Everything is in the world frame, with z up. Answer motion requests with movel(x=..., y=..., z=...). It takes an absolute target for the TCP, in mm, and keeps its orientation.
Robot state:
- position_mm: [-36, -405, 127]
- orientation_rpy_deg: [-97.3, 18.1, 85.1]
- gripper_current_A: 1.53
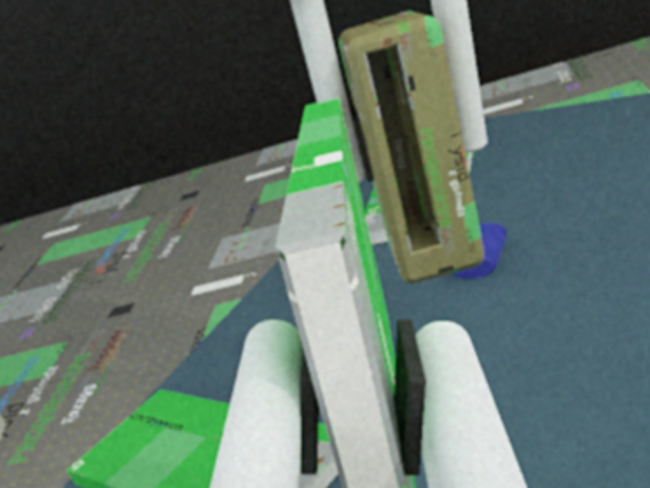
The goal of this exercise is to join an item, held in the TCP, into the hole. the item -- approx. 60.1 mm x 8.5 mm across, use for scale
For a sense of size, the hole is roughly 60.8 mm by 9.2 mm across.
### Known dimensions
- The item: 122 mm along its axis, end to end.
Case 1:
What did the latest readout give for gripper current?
1.53 A
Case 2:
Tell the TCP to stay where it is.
movel(x=-36, y=-405, z=127)
